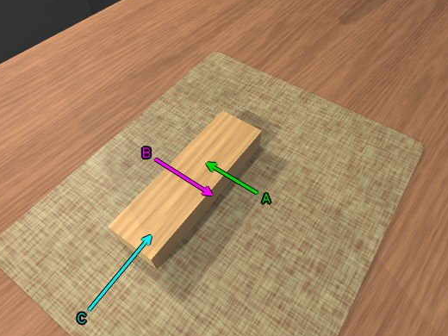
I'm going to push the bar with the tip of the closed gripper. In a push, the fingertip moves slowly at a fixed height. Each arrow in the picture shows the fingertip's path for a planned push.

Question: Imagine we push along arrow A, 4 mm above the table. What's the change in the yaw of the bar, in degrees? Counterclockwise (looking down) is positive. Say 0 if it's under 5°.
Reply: 26
